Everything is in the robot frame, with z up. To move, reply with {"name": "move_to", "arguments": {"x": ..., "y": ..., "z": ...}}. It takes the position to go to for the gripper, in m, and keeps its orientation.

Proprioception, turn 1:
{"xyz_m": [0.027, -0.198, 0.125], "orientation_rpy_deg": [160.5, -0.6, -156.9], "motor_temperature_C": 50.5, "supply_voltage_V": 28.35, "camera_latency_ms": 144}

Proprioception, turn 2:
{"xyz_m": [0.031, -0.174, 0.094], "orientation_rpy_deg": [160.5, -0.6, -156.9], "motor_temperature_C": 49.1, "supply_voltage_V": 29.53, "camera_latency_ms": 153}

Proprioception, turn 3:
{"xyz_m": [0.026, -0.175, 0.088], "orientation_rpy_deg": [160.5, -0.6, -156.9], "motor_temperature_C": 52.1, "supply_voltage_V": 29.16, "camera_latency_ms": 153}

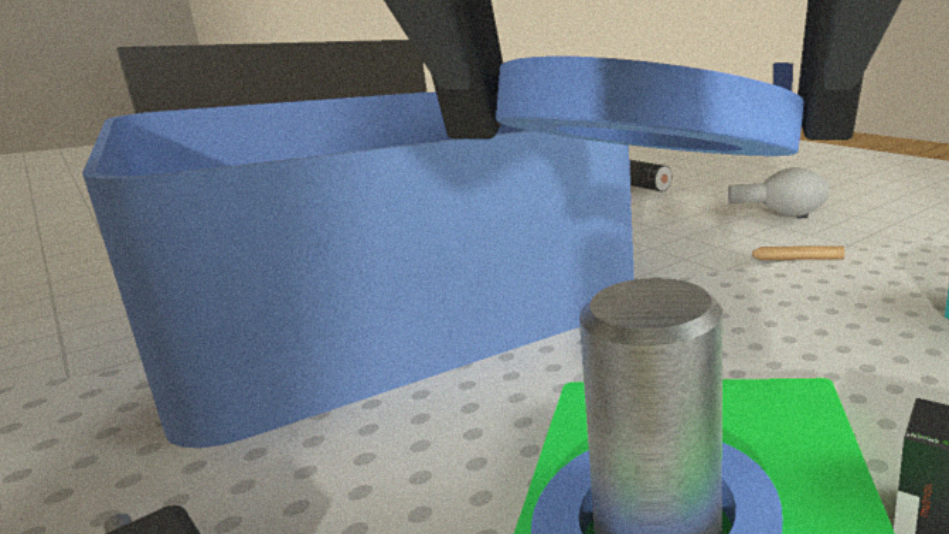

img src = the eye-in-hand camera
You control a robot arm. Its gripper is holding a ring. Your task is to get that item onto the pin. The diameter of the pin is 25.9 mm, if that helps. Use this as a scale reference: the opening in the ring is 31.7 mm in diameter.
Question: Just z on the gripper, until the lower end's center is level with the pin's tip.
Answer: {"name": "move_to", "arguments": {"x": 0.026, "y": -0.175, "z": 0.059}}
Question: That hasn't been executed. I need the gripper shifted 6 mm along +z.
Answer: {"name": "move_to", "arguments": {"x": 0.026, "y": -0.175, "z": 0.094}}
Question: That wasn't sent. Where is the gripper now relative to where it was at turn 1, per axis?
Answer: [-0.001, 0.023, -0.037]
